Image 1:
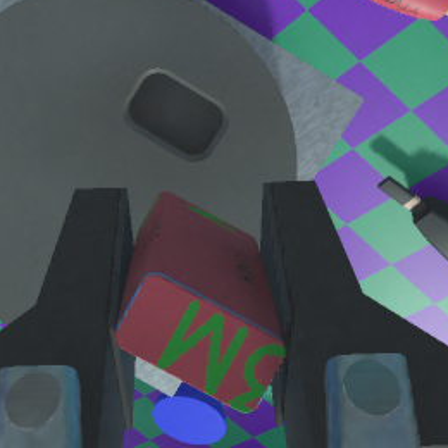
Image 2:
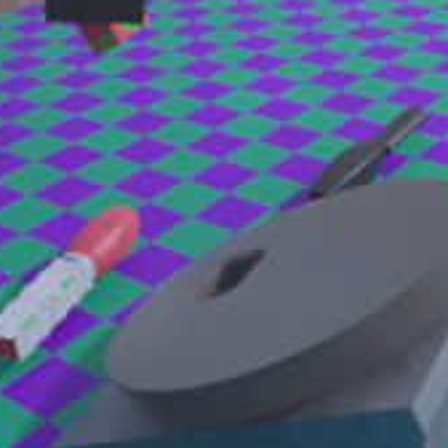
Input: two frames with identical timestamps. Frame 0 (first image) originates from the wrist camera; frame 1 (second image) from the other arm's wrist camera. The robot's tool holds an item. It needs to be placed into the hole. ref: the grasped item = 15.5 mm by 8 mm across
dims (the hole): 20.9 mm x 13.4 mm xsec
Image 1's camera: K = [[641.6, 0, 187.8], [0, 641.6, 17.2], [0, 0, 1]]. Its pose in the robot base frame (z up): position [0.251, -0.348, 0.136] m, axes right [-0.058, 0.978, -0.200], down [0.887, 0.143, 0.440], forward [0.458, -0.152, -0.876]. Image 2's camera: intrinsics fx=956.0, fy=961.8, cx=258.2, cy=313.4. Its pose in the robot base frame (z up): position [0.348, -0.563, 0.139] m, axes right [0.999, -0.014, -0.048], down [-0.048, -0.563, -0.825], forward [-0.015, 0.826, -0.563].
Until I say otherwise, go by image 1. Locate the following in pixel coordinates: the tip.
(197, 239)
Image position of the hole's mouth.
(175, 115)
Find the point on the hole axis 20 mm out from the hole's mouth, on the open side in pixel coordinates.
(176, 140)
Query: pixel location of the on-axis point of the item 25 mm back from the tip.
(200, 335)
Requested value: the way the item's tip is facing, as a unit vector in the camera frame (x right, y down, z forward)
[0.00, -0.03, 1.00]
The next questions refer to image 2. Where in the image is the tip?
(123, 38)
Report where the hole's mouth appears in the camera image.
(226, 274)
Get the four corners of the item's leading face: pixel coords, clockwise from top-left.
(92, 58), (126, 33), (152, 19), (119, 44)
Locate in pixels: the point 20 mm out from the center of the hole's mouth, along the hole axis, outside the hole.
(188, 200)
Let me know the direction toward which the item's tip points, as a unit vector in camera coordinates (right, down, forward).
[0.47, 0.80, 0.37]
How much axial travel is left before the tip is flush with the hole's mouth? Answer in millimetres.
58.1 mm
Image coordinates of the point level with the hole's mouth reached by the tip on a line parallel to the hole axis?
(237, 266)
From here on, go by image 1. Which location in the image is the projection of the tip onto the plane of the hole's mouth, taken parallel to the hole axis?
(187, 128)
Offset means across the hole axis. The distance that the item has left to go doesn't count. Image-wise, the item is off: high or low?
Low
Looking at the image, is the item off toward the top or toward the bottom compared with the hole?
It's off toward the bottom of the image.
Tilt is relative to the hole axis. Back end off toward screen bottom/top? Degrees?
Toward screen top, 3°
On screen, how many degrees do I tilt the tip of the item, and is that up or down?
3°, up
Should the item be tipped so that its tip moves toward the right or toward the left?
Its tip should move toward the left.
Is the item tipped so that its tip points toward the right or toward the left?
Its tip points toward the right.
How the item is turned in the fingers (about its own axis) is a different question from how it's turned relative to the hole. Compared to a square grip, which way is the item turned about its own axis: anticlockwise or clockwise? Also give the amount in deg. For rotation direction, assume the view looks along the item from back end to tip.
clockwise, 31°
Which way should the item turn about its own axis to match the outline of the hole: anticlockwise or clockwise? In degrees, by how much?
clockwise, 3°
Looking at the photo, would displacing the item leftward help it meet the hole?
Yes
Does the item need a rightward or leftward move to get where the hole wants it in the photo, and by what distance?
Leftward, 2.7 mm
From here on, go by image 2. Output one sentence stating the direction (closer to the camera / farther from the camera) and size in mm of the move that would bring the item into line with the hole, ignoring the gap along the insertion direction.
Move it 2.3 mm closer to the camera.
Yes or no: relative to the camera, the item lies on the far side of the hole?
Yes
